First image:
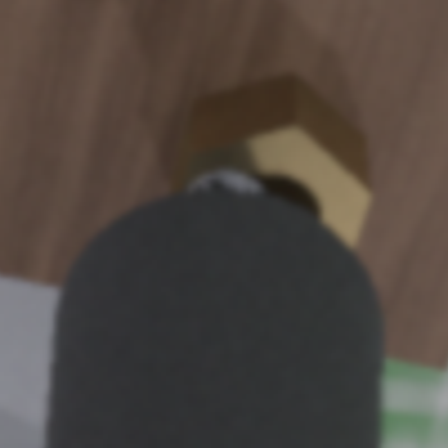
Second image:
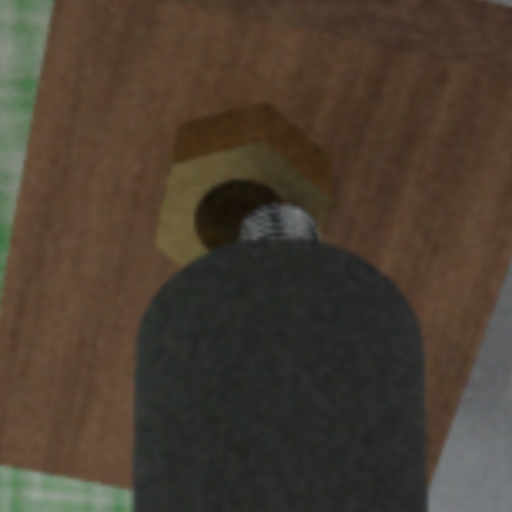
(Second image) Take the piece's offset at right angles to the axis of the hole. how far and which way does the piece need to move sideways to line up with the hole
3.8 mm left
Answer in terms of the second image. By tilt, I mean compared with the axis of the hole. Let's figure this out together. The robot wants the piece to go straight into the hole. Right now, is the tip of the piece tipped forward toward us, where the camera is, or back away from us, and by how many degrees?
Forward toward us, 3 degrees.
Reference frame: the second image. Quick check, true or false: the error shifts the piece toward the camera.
False
